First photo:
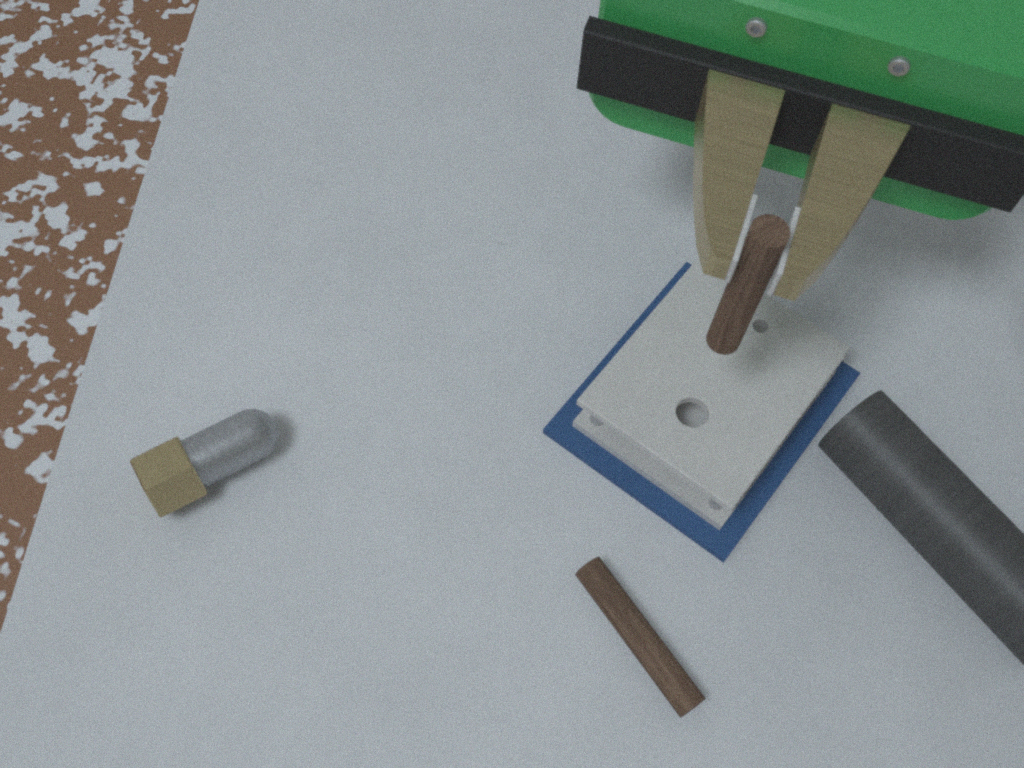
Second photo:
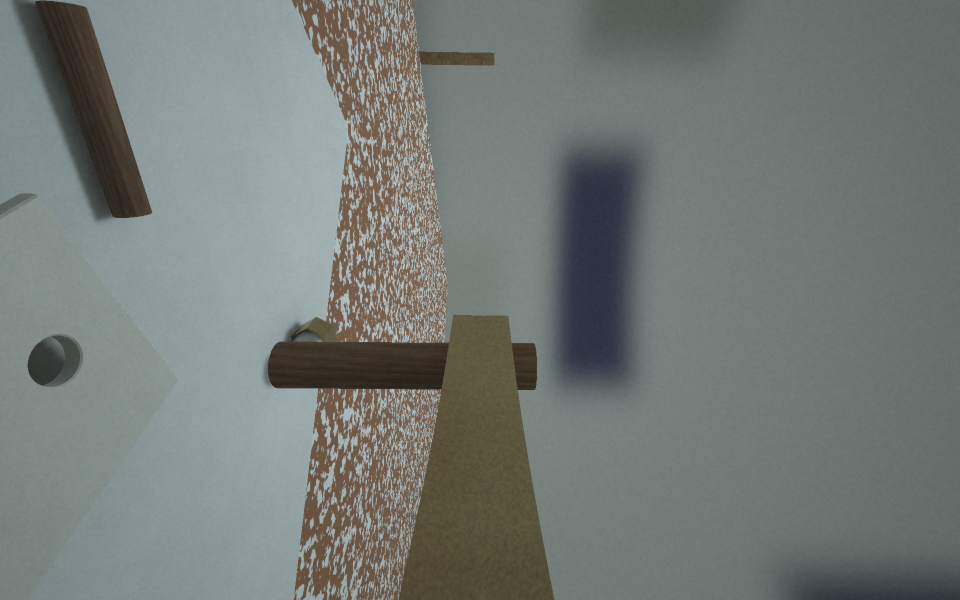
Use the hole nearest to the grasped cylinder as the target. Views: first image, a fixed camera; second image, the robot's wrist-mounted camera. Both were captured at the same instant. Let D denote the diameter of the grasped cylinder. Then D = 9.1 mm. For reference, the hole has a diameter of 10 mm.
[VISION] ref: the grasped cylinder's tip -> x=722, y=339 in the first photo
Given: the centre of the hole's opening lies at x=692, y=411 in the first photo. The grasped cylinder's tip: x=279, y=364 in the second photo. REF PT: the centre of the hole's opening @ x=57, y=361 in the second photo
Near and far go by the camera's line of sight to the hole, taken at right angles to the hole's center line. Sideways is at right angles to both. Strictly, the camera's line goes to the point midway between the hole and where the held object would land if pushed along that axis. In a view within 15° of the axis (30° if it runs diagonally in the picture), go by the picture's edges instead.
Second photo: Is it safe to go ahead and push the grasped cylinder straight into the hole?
Yes. It's lined up and straight, so guide it straight in.
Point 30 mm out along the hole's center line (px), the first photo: x=712, y=364
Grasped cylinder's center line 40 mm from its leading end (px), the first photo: x=759, y=255
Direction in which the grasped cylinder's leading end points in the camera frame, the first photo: [-0.03, 0.44, 0.90]
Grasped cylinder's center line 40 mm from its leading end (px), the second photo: x=484, y=366
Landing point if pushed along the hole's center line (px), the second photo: x=56, y=361
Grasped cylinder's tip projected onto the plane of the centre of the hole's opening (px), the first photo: x=692, y=411
